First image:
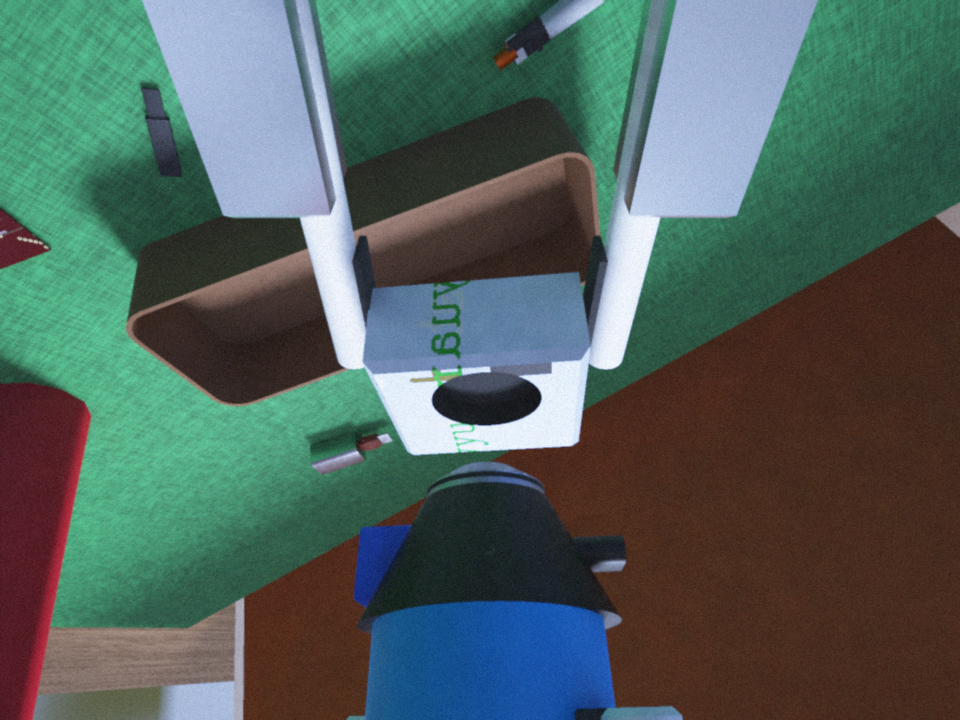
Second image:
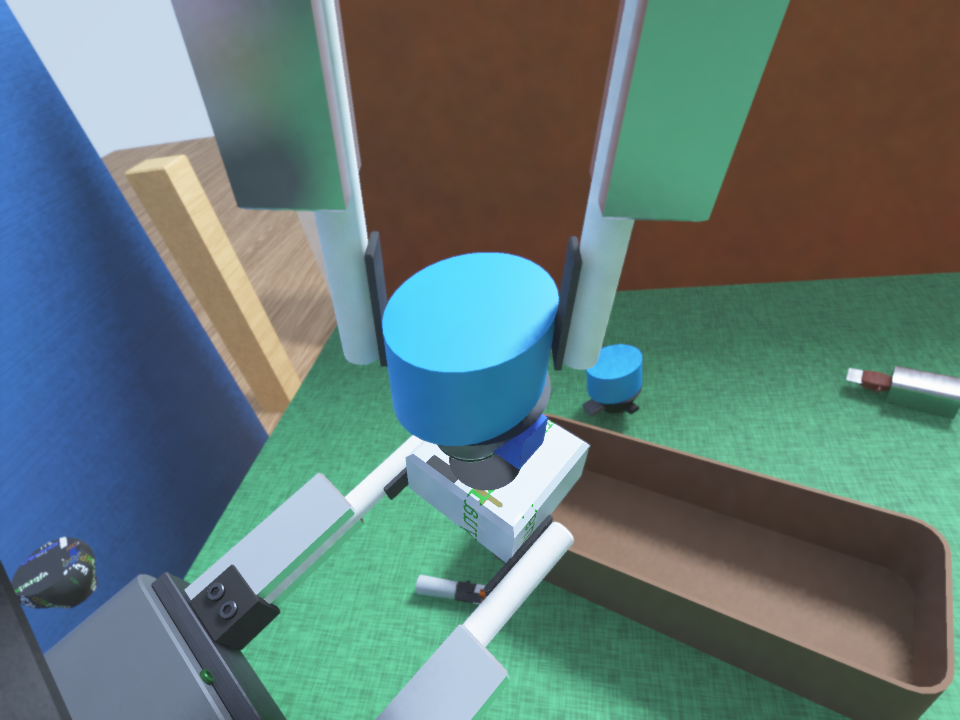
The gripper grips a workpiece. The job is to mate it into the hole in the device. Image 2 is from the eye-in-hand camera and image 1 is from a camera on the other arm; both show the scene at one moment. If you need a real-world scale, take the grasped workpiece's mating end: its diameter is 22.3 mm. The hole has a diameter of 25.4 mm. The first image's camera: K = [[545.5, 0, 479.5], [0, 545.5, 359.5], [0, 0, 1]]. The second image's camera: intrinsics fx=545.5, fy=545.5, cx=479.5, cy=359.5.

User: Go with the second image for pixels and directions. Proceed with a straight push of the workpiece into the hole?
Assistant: No. Shift the workpiece 5.3 mm right and 7.2 mm farther from the camera. Then slide it straight in.
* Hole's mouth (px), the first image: (486, 401)
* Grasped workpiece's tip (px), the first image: (485, 473)
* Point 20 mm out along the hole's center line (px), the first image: (489, 484)
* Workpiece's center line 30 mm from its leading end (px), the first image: (489, 646)
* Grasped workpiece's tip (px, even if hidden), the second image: (470, 438)
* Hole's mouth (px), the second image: (485, 458)
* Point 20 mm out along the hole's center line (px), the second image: (487, 422)
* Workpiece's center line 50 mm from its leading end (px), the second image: (472, 317)
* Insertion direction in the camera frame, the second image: [-0.03, 0.70, 0.72]
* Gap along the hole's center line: 21.0 mm
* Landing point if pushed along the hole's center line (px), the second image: (469, 475)
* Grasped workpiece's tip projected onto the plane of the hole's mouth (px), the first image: (482, 381)
